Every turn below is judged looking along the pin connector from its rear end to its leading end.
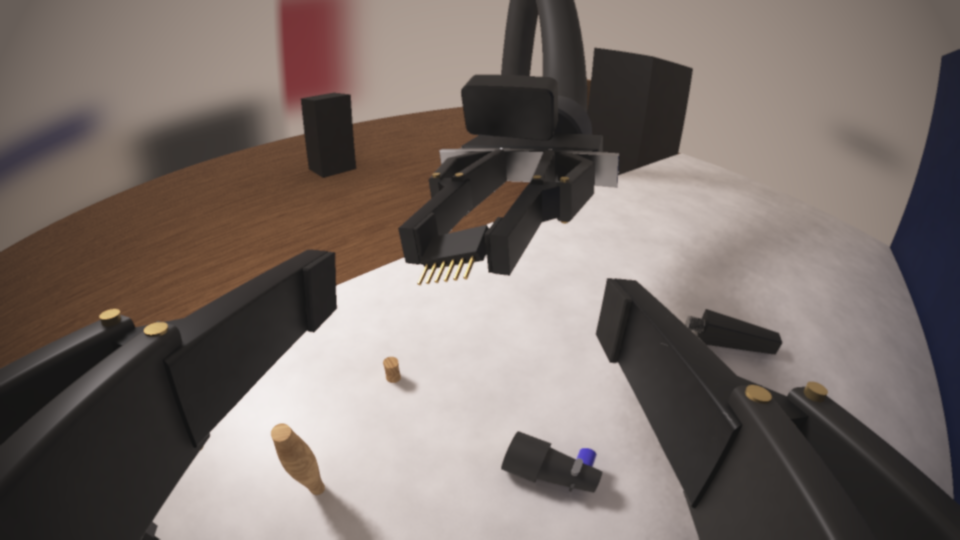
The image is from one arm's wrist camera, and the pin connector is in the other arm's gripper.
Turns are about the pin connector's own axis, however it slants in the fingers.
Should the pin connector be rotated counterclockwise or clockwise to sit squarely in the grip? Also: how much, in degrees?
Counterclockwise, 20°
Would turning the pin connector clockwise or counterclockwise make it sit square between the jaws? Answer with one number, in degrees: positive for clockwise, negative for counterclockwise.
-20
